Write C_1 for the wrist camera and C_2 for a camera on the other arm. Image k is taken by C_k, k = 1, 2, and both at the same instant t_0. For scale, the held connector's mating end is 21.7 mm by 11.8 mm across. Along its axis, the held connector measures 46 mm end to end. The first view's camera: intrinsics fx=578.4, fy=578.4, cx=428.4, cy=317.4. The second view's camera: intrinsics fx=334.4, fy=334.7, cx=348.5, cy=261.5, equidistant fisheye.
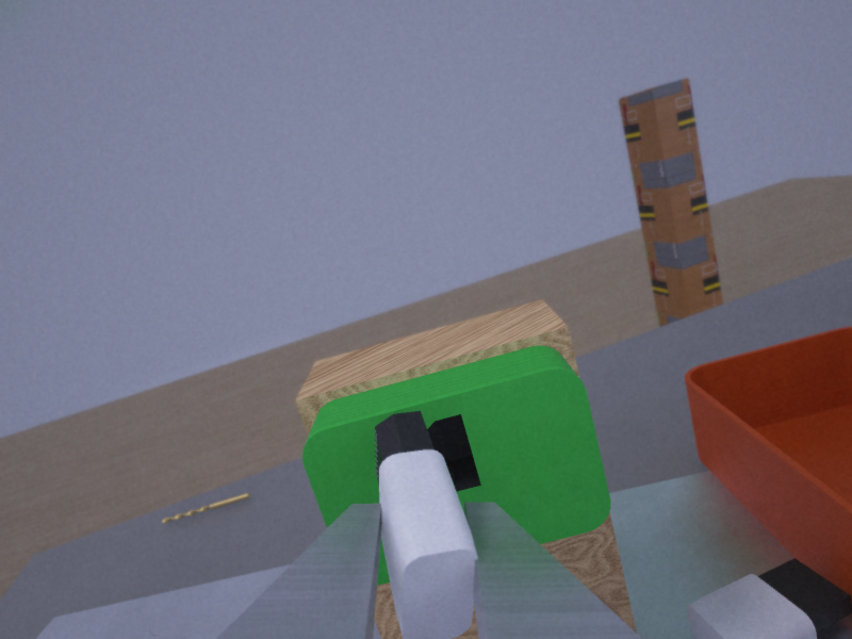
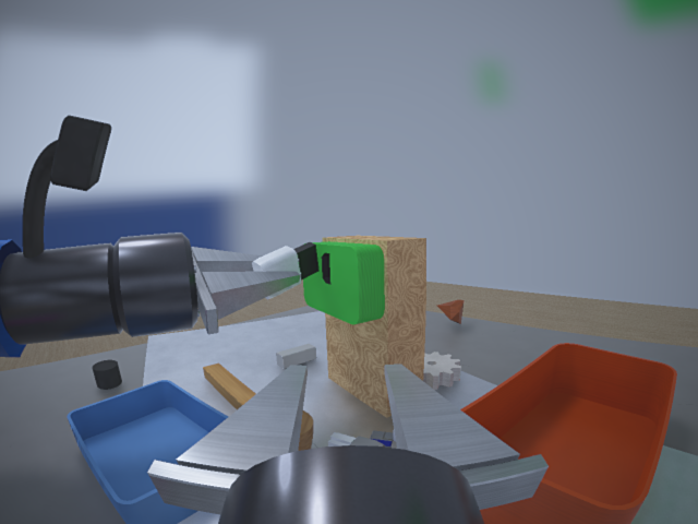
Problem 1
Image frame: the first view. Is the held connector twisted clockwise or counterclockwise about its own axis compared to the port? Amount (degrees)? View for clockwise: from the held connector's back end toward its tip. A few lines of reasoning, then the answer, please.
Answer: Across its tip, its midline runs from (375, 448) to (419, 443)
Matched to the port, that would run from (376, 453) to (418, 438)
So it's rolled about 15° clockwise
Final answer: 15° clockwise
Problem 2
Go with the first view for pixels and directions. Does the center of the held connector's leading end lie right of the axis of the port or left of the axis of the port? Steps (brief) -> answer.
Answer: Tip at (397, 446), port at (449, 455)
Gap along the axis ≈ 3.8 mm
Pushed straight in, it lands at (398, 439)
Its miss has a component of 51.3 px left
Scale that way ≈ 3.71 px/mm
Offset = 51.3 / 3.71 = 13.8 mm
Final answer: Left
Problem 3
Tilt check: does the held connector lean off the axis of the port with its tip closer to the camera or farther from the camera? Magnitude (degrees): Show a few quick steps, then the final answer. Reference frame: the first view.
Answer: If it were straight, the held connector would be seen about 27° from end-on
It's seen about 42° from end-on
Its back end leans 42 - 27 = 15° farther from the camera, so its tip points closer to the camera
Final answer: 15° closer
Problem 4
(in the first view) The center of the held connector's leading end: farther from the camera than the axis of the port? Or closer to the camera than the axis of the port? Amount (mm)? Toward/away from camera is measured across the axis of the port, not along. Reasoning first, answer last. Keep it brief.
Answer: The first view: tip at (397, 446), port at (449, 455)
The second view: tip at (312, 255), port at (325, 268)
Let g be the gap along the axis, d the offset away from the first view's camera, and s the offset to the right in the first view
s ≈ -13.9 mm
In the first view it looks -4.0 mm out along the axis: 0.47 g + 0.88 d + 0.08 s = -4.0
In the second view it looks 8.5 mm out along the axis: 0.87 g + 0.19 d - 0.45 s = 8.5
Solving: g = 3.7 mm, d = -5.3 mm
Final answer: 5.3 mm closer
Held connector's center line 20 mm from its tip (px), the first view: (412, 502)
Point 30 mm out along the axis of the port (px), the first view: (457, 521)
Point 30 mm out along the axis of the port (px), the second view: (287, 272)
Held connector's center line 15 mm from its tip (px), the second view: (296, 263)
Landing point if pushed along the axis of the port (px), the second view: (317, 255)
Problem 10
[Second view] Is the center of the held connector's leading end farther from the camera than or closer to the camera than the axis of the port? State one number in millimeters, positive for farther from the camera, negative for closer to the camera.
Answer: 10.9
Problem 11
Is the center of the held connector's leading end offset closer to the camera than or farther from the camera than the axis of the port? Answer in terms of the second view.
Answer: Farther
